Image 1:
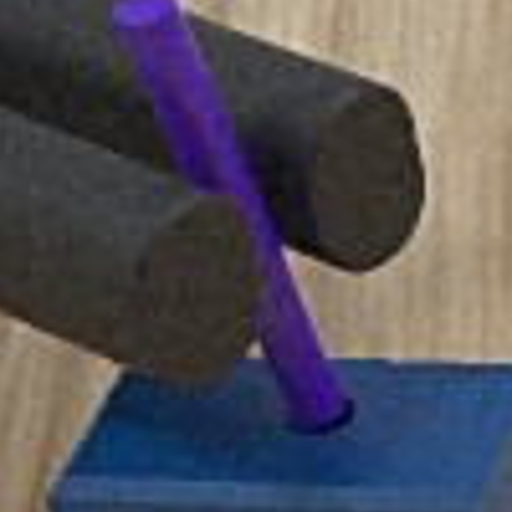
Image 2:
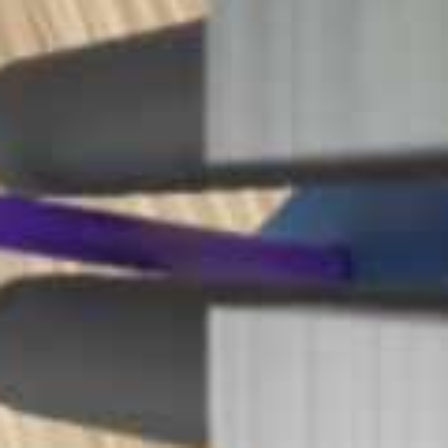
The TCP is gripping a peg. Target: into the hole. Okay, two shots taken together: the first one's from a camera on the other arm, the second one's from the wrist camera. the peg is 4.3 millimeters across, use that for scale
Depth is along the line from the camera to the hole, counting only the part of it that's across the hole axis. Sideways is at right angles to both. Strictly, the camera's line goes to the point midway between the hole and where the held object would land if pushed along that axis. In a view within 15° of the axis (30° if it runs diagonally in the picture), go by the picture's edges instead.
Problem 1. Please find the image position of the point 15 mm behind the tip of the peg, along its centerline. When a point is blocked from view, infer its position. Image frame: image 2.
(155, 246)
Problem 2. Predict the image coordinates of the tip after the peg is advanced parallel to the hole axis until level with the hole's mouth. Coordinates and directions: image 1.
(319, 413)
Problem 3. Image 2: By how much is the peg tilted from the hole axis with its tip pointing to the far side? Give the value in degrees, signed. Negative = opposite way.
+0.7
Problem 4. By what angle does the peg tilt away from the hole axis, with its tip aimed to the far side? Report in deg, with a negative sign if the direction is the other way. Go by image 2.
+0.7
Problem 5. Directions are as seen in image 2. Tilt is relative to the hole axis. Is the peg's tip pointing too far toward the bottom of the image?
Yes
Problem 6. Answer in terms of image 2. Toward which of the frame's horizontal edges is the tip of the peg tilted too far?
Toward the bottom edge
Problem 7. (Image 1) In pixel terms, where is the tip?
(318, 409)
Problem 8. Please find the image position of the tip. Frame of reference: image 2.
(328, 274)
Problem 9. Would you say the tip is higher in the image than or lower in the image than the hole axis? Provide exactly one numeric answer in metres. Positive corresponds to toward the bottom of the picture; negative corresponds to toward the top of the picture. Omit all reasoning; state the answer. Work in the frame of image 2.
0.0000
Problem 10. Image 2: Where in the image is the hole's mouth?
(334, 274)
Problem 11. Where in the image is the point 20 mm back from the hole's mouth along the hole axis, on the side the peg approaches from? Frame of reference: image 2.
(97, 276)
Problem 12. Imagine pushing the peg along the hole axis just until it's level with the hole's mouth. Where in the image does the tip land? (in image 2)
(334, 274)
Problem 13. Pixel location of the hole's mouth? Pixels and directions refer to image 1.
(319, 413)
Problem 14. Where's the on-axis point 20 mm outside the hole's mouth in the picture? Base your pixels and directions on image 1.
(268, 203)
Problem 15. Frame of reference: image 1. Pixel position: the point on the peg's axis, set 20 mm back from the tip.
(236, 219)
